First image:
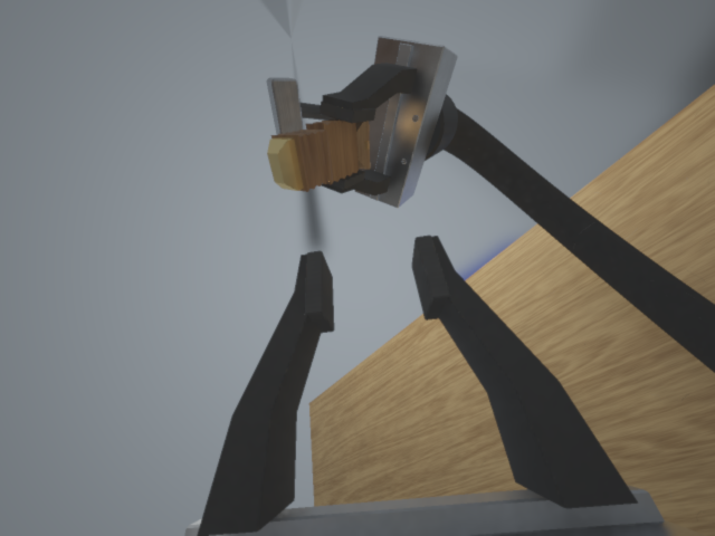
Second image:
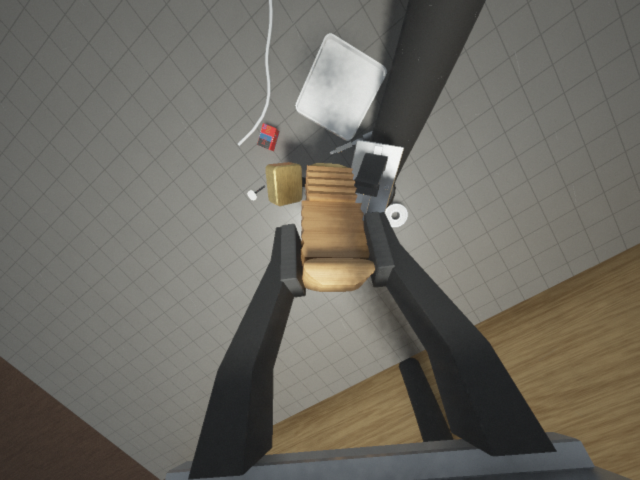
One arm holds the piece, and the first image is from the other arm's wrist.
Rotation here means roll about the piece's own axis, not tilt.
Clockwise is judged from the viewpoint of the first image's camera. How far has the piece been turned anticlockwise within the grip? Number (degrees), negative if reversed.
13
